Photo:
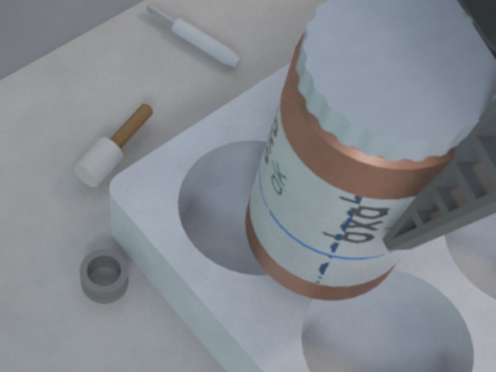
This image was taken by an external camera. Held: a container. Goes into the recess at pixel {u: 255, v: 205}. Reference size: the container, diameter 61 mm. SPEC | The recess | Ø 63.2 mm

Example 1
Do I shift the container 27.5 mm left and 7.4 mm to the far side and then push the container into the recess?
Not yet. Tilt the container's tail end 4° left and 3° to the far side, pivoting on its leading end. Then make that move, and push it straight in.
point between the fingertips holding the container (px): (355, 161)
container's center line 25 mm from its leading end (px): (334, 201)
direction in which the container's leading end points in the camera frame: [0.02, 0.48, 0.88]
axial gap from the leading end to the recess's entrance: 6.1 mm
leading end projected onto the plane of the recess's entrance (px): (319, 236)
